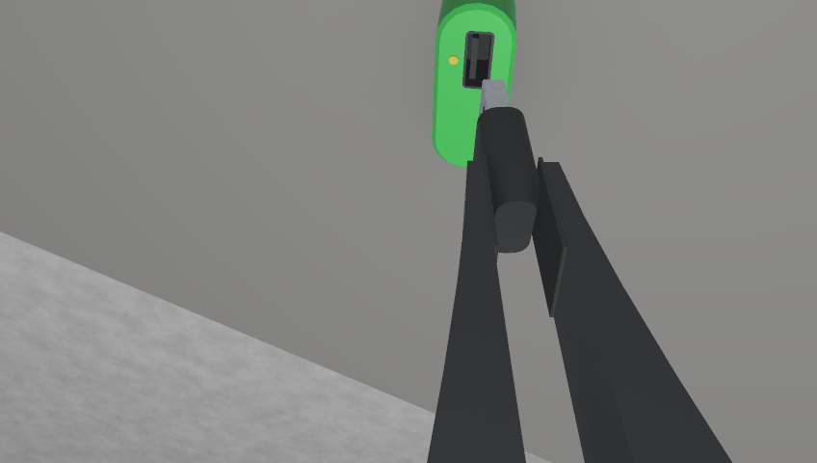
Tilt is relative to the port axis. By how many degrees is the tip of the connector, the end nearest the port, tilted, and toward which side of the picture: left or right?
8° to the left
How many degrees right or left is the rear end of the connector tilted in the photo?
8° right.
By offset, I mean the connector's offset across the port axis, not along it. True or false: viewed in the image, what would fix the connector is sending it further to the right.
False
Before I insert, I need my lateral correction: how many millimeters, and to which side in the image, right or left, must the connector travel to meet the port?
3 mm, left
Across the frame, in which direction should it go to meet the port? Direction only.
left
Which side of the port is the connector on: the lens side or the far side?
the far side
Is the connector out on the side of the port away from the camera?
Yes
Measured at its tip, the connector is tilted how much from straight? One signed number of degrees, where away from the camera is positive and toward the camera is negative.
-5°
